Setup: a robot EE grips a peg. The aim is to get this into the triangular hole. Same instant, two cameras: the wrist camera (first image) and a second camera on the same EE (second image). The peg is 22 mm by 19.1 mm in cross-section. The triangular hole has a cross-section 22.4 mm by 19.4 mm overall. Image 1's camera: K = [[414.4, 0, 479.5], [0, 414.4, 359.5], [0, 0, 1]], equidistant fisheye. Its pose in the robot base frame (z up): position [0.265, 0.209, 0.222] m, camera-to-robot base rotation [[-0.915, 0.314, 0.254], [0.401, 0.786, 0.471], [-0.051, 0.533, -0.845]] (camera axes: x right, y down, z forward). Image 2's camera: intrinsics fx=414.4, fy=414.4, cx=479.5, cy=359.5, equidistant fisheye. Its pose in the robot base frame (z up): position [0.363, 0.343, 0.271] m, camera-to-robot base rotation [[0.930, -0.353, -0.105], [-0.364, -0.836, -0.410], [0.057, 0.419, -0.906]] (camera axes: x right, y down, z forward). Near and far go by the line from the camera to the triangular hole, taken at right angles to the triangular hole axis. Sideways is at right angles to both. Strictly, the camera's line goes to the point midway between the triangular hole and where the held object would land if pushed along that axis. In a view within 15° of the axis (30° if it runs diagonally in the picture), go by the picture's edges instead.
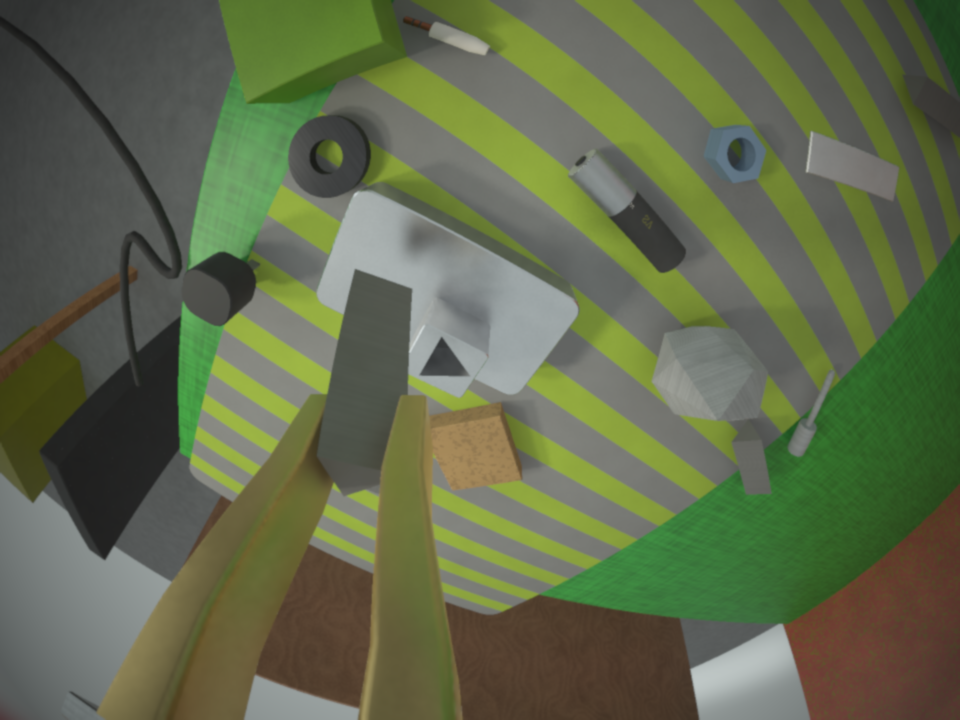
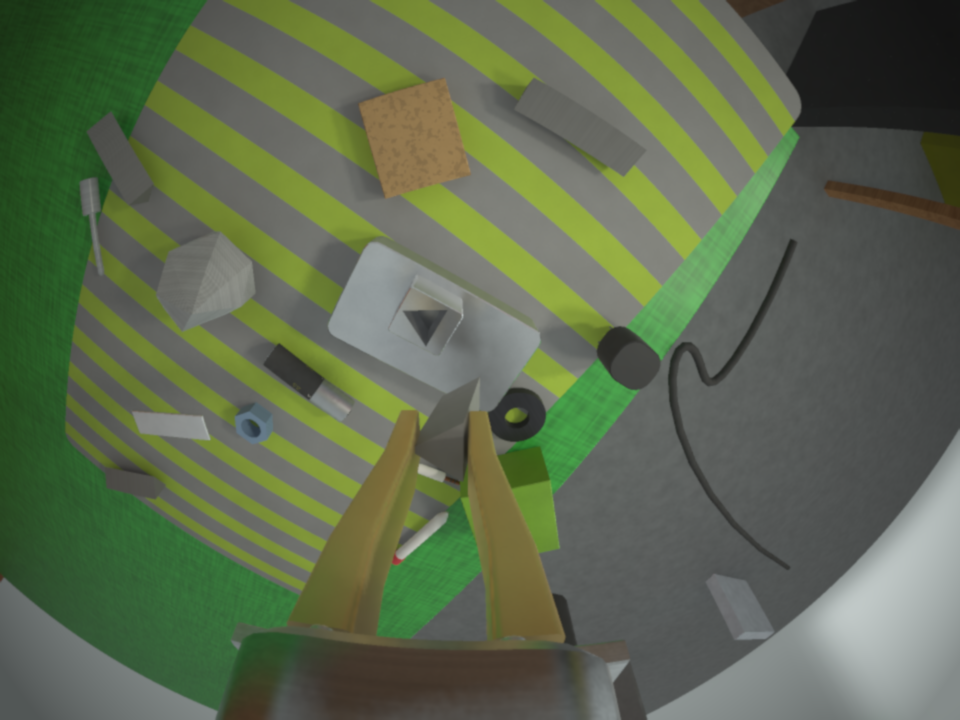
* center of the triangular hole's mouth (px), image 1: (443, 363)
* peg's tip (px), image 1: (377, 291)
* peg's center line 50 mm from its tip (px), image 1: (362, 402)
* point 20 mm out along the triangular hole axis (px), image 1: (437, 392)
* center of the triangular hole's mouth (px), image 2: (425, 322)
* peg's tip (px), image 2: (467, 397)
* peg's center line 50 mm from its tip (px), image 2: (453, 429)
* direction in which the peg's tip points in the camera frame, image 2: [0.07, -0.17, 0.98]
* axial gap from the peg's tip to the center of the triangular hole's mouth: 9.7 mm
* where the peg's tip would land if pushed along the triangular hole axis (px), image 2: (466, 387)
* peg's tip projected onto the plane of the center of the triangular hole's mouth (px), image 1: (384, 281)

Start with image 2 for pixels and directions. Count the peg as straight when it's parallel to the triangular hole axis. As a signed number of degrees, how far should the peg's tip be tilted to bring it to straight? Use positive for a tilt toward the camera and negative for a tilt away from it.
+15°

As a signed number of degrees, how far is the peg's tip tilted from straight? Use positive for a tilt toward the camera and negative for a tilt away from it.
-15°

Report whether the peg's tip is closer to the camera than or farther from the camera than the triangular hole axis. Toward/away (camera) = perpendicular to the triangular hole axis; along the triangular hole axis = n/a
farther

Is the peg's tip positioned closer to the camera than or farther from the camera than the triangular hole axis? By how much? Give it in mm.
farther, 35.6 mm

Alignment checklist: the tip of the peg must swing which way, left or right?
left

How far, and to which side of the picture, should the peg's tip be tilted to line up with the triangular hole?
8° to the left

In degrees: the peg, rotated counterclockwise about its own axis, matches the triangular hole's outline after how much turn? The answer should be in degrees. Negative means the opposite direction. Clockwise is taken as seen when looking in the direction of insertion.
-30

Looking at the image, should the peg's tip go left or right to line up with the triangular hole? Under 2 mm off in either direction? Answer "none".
left

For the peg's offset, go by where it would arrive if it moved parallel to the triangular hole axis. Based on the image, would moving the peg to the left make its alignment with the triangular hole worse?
No

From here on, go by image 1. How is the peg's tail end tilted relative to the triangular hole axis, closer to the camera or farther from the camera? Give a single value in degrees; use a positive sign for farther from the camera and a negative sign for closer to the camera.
+10

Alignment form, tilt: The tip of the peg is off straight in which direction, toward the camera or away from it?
The tip is off straight by 10° toward the camera.
